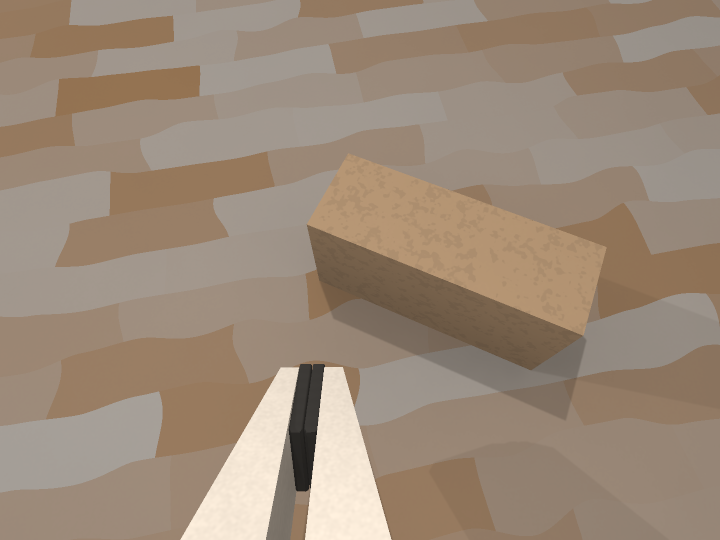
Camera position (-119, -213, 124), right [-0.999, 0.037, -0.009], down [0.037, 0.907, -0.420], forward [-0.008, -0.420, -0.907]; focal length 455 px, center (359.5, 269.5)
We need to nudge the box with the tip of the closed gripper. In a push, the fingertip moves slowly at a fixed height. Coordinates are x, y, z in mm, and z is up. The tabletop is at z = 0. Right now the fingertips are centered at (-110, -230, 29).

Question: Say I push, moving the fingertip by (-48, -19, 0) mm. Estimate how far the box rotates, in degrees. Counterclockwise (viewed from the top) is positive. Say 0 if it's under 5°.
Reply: 16

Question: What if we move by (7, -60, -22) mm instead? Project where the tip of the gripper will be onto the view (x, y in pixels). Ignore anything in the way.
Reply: (298, 203)

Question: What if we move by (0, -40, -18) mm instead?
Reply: (321, 256)
